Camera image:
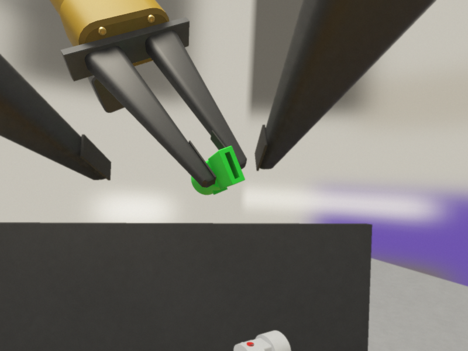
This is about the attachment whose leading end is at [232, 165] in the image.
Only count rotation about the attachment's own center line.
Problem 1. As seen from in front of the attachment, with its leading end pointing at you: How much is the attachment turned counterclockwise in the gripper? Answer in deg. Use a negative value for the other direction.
-6
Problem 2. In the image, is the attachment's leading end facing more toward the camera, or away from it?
toward
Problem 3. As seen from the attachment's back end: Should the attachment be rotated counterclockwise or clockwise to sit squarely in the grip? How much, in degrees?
clockwise, 6°
